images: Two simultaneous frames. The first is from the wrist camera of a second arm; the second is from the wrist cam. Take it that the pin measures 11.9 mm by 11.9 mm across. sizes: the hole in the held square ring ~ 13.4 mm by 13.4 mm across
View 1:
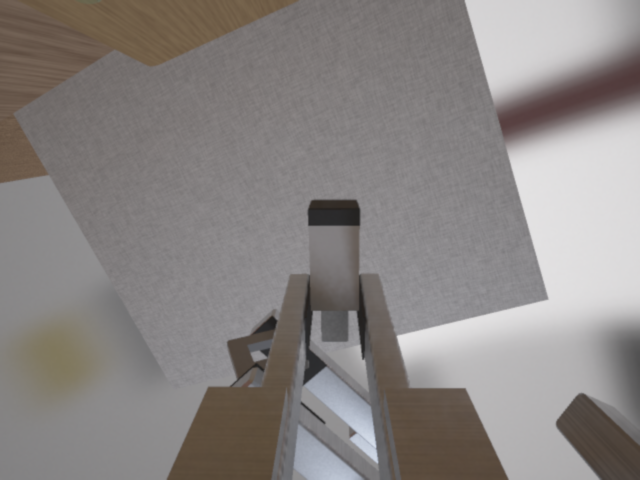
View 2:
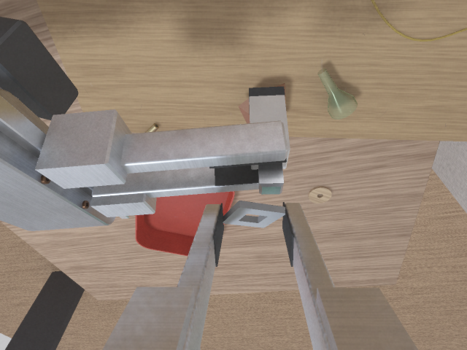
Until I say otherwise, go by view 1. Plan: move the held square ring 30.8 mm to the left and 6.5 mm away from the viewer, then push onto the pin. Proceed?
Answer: No. That move goes the wrong way. Turn the held square ring 24.7 degrees anticlockwise, as seen from its rear end. Move the held square ring 30.8 mm to the right and 6.5 mm away from the viewer. Then guide it straight on.

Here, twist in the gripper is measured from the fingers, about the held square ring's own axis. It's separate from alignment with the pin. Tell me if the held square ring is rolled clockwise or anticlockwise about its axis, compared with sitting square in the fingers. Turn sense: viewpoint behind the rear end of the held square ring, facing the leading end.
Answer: Clockwise

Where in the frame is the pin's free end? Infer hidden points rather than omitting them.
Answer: (334, 336)

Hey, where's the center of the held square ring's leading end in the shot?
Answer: (265, 349)

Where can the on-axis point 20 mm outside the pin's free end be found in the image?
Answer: (335, 374)

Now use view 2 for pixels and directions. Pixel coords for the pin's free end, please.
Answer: (271, 190)

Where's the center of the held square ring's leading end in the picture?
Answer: (252, 212)

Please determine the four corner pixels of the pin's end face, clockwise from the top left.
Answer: (262, 187), (281, 186), (279, 194), (261, 194)

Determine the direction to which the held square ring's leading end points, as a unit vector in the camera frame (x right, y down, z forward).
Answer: [-0.01, -0.88, 0.47]

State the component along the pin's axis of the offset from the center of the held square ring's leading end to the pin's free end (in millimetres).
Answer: 0.5

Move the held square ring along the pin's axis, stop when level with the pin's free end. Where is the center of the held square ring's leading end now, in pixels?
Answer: (252, 211)

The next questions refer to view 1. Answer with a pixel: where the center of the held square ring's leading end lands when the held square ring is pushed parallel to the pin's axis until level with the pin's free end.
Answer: (265, 348)

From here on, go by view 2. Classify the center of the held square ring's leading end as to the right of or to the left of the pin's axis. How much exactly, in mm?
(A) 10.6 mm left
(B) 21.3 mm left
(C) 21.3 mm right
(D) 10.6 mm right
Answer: A

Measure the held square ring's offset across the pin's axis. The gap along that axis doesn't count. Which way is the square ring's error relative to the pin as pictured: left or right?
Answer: Left

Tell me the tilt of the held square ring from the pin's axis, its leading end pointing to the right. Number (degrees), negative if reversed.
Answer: -0.9
